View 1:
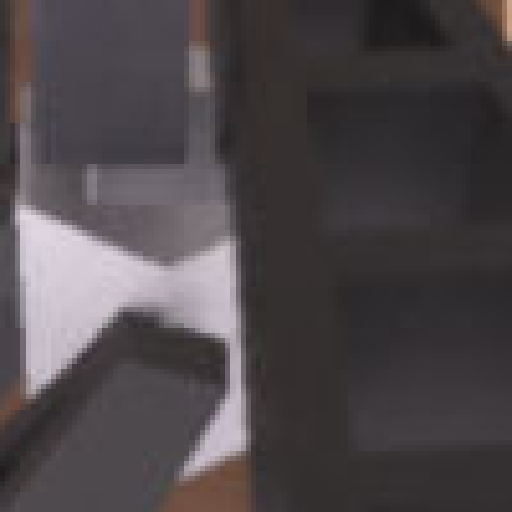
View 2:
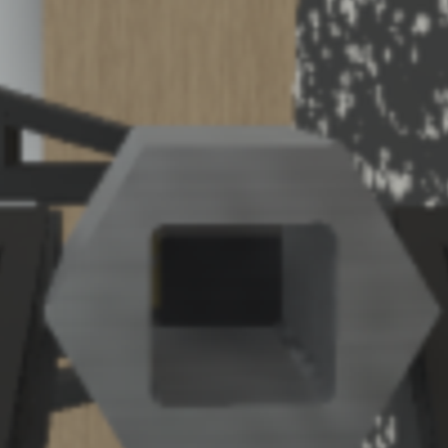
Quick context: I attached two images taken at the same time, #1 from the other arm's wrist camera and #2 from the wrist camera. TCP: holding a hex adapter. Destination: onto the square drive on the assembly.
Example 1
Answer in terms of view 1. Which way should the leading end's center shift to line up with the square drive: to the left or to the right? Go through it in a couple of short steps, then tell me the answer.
Leading end at [162, 145], square drive at [109, 112]
Gap along the axis ≈ 2.6 mm
Pushed straight on, it lands at [163, 126]
Its miss has a component of 54.2 px to the right
Scale that way ≈ 11.81 px/mm
Offset = 54.2 / 11.81 = 4.6 mm
Final answer: Left
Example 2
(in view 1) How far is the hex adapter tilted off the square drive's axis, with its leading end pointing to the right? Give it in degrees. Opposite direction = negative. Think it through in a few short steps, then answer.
Leading end at [162, 145]
20 mm back along its center line: [158, 277]
If it were straight, that would be at [158, 283]
The difference has a component of 0.1 px to the right
At about 10.91 px/mm, that's 0.1 / 10.91 = 0.0 mm
Its tail end leans asin(0.0 / 20) = 0° that way
Final answer: 0
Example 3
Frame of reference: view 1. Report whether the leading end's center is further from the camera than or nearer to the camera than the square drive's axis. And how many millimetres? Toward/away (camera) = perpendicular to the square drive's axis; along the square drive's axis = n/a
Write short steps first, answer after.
Leading end at [162, 145], square drive at [109, 112]
Gap along the axis ≈ 2.6 mm
Pushed straight on, it lands at [163, 126]
Its miss has a component of 12.5 px nearer to the camera
Scale that way ≈ 8.41 px/mm
Offset = 12.5 / 8.41 = 1.5 mm
Final answer: Nearer, 1.5 mm
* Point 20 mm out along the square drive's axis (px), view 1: [108, 253]
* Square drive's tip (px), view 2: [227, 302]
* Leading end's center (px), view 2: [210, 257]
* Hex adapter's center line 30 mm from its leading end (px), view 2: [236, 302]
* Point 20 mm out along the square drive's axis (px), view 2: [236, 335]
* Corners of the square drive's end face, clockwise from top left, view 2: [158, 234], [296, 234], [295, 367], [158, 368]
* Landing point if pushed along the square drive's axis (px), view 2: [209, 253]
